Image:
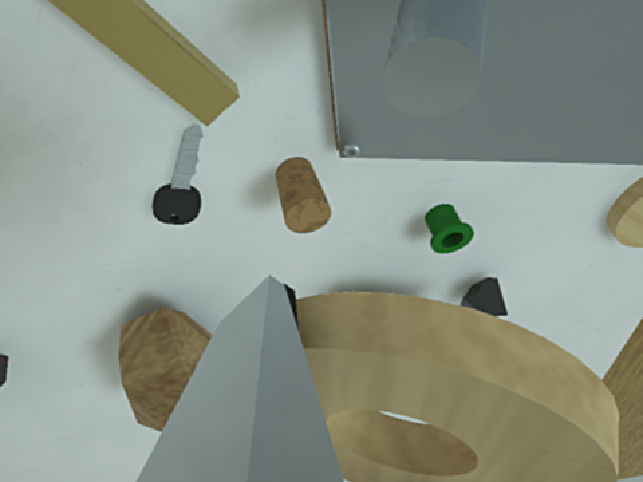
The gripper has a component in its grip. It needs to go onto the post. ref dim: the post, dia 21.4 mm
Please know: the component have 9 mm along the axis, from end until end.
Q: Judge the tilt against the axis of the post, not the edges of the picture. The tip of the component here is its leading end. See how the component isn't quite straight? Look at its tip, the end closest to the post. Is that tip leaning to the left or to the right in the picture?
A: Right
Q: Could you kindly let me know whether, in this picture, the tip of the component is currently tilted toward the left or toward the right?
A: The tip is tilted toward the right.
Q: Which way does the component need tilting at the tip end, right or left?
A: Left
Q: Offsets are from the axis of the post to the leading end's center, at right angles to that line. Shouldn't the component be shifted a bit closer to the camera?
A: No
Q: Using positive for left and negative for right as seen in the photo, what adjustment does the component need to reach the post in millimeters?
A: +4.9 mm
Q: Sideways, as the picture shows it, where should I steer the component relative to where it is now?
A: Further left
